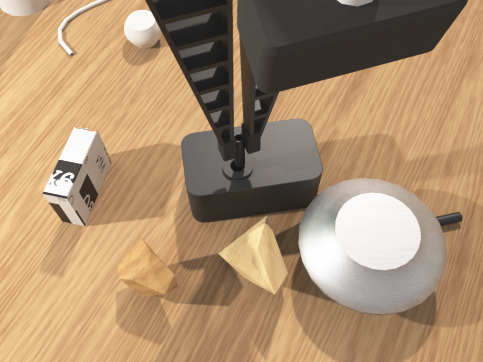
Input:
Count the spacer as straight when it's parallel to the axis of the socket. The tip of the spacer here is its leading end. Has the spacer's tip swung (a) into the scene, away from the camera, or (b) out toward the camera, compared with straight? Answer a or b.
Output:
b
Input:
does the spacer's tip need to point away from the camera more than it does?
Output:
yes
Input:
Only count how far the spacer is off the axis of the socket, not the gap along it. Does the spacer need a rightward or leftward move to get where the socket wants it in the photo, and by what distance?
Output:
Leftward, 1.4 mm
